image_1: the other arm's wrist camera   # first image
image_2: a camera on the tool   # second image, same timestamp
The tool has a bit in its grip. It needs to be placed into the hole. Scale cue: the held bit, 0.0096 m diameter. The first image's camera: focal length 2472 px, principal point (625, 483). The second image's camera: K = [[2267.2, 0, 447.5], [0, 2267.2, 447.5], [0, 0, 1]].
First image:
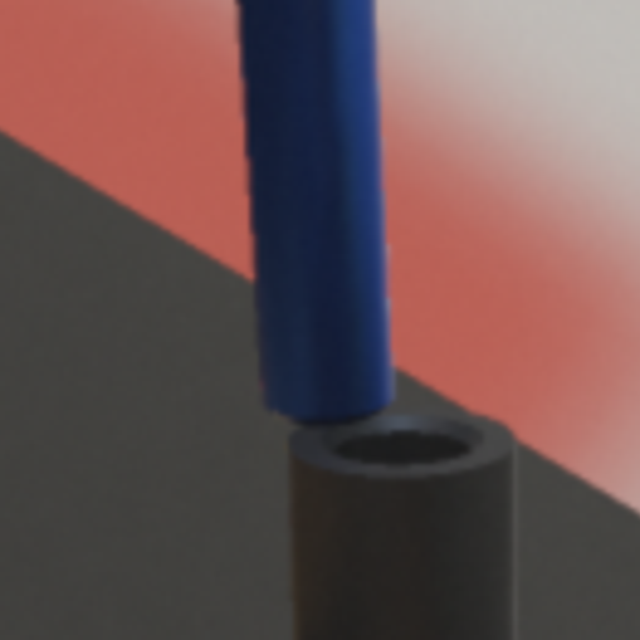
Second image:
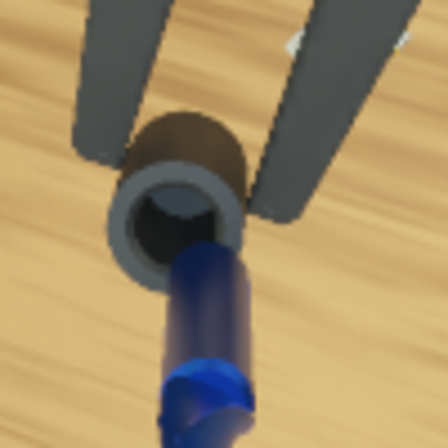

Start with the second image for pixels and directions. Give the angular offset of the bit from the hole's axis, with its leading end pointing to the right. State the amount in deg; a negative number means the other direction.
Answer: -1
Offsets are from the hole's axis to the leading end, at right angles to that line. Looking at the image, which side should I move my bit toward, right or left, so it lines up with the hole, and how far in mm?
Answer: Left, 4.8 mm
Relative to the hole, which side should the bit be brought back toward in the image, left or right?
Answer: Left
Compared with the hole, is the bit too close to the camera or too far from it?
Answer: Too far
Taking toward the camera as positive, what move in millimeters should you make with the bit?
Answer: 5.1 mm
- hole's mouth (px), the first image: (402, 439)
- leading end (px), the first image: (328, 410)
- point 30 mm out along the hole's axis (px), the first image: (395, 16)
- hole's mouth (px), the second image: (175, 229)
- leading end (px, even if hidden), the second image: (209, 278)
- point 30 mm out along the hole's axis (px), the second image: (163, 299)
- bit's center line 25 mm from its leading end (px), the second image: (208, 341)
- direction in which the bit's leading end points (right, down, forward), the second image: [-0.09, -0.34, 0.94]
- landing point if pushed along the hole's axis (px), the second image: (209, 277)
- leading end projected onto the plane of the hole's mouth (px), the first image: (328, 421)
